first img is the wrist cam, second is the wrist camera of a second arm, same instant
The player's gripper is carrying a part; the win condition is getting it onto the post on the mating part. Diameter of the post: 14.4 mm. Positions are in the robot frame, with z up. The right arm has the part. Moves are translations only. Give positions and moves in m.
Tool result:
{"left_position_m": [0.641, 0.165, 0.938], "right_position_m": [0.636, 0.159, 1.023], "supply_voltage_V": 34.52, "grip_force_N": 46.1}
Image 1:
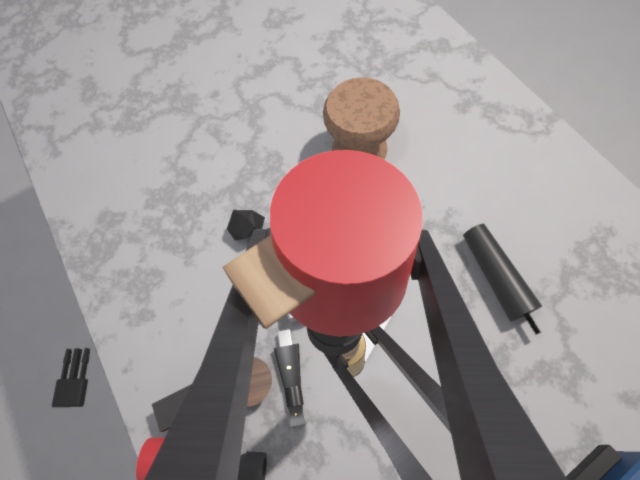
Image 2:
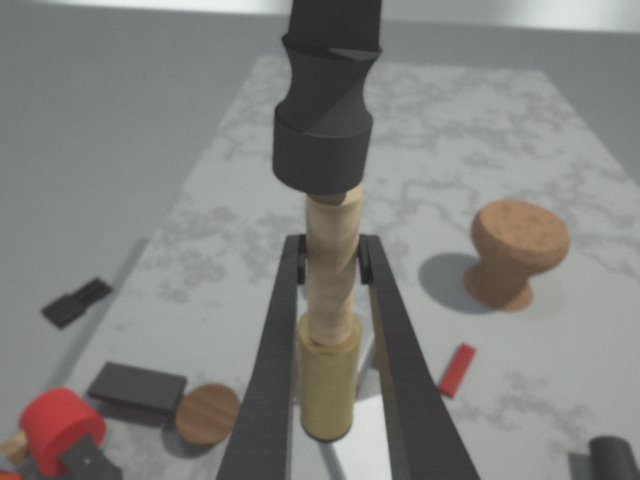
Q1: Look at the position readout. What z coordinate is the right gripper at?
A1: 1.023 m
